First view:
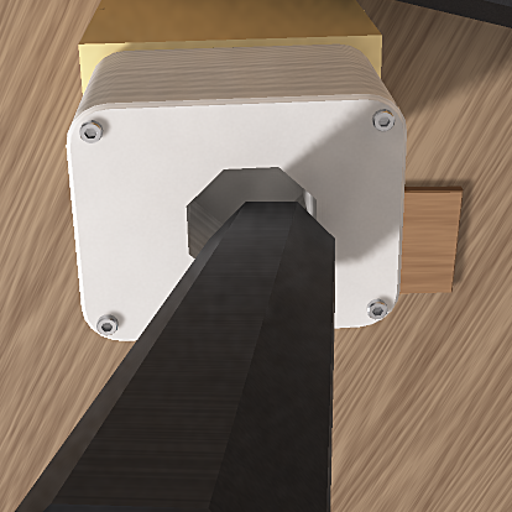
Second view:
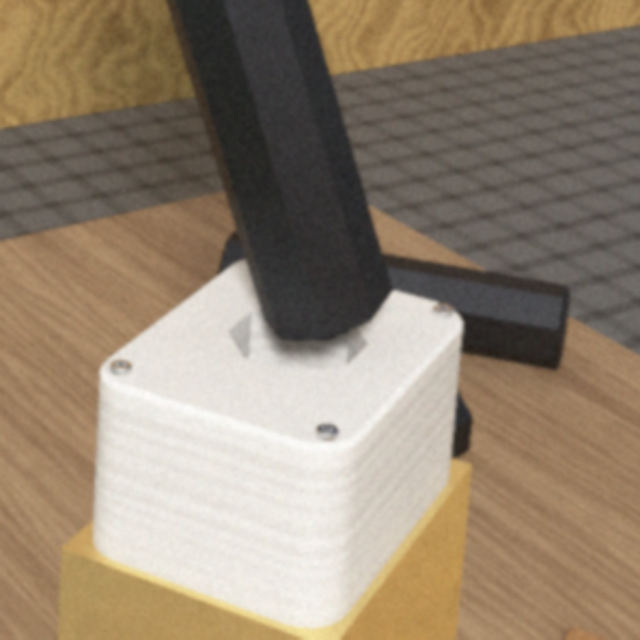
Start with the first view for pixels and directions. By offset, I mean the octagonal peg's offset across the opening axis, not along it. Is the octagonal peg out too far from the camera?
Yes

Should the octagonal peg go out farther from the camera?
No

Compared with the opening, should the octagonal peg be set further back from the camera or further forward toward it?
Further forward

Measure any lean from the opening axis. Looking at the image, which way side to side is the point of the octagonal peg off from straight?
Right

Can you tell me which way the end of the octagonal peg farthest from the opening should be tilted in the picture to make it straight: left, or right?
Right

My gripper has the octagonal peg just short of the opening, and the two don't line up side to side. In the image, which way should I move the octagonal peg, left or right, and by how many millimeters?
Left, 3 mm

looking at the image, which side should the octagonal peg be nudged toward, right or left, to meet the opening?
left

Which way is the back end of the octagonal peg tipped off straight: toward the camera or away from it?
The back end is tipped toward the camera.

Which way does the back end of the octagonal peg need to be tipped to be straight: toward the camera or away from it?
The back end needs to be tipped away from the camera.

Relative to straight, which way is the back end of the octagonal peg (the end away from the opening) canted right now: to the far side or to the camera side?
Camera side
